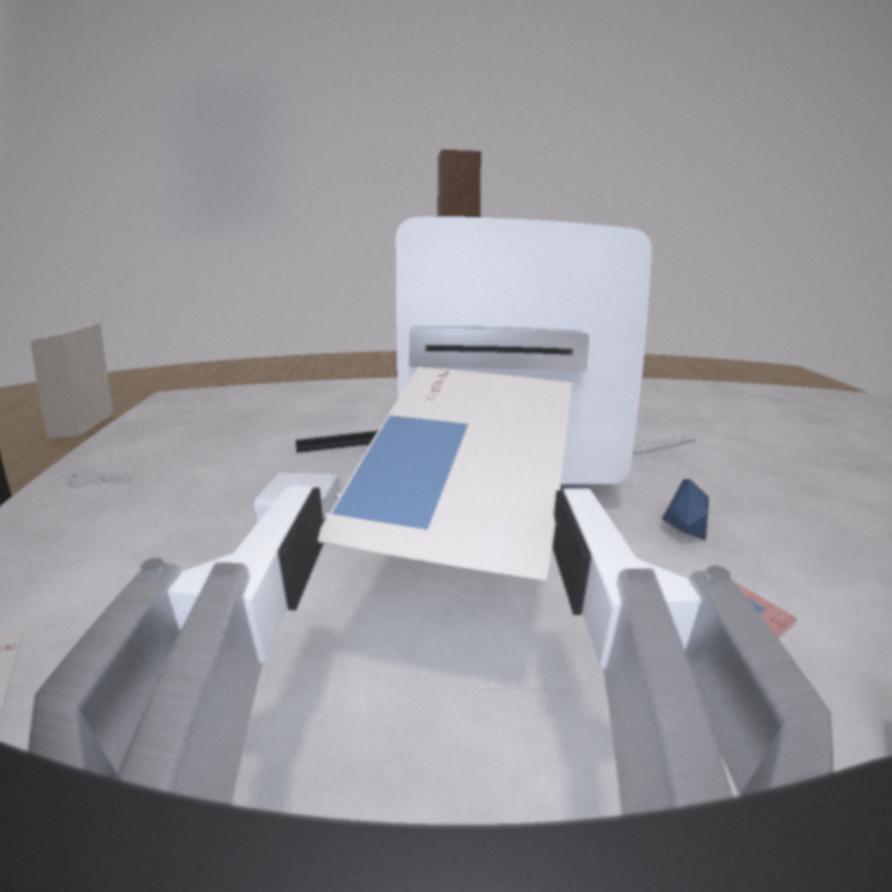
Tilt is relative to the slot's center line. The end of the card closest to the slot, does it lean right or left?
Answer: It leans right.
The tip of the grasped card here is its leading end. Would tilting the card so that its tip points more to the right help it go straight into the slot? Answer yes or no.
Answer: no
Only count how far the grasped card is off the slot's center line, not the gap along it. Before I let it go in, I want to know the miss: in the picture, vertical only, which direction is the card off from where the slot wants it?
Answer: Down
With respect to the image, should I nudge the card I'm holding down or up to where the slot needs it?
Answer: up
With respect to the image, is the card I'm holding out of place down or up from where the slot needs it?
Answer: down
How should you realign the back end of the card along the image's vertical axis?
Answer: Tilt it up
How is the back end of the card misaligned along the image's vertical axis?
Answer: Tilted down
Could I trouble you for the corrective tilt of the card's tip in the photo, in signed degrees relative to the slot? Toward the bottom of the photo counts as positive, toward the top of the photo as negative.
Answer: +17°
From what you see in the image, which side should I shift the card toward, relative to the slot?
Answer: The right
